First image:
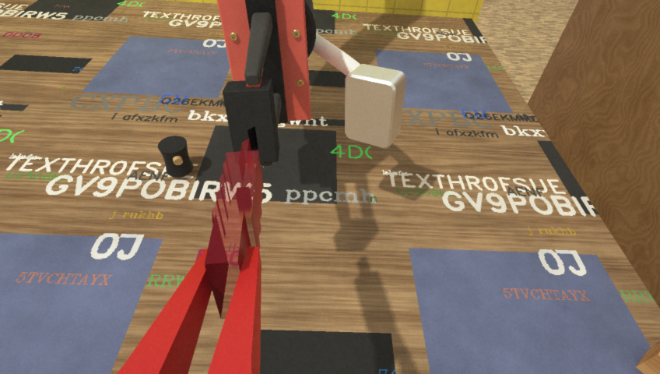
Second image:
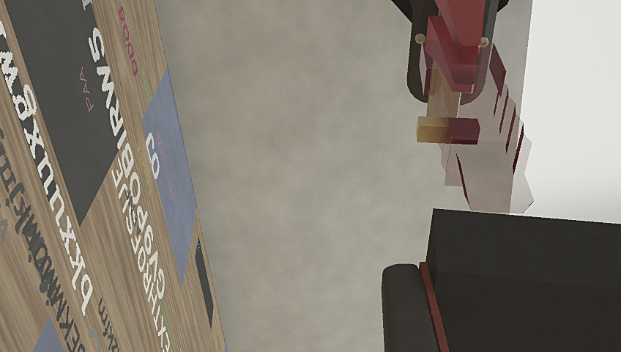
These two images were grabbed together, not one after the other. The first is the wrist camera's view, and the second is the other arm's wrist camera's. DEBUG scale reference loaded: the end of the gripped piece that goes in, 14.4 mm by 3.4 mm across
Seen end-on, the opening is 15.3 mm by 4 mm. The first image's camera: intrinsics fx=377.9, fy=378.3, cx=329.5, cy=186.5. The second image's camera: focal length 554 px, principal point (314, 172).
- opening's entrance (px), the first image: (253, 140)
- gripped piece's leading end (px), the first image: (247, 151)
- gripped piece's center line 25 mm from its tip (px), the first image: (243, 182)
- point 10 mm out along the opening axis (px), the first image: (250, 149)
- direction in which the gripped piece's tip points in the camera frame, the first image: [-0.11, -0.56, 0.82]
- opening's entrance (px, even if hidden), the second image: (497, 261)
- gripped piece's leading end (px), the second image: (498, 206)
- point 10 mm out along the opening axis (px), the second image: (490, 228)
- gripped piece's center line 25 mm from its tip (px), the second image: (480, 144)
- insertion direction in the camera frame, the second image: [-0.14, 0.53, -0.83]
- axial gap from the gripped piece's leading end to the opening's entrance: 18 mm
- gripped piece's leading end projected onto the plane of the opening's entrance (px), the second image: (511, 263)
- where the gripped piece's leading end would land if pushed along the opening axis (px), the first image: (252, 135)
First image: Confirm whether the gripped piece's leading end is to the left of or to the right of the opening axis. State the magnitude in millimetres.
left, 1 mm
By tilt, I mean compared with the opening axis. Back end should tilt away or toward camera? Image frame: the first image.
toward
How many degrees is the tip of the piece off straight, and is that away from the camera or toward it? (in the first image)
2°, toward the camera
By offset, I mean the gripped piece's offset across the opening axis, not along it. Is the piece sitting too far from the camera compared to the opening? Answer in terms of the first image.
No
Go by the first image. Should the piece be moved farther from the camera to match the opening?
Yes
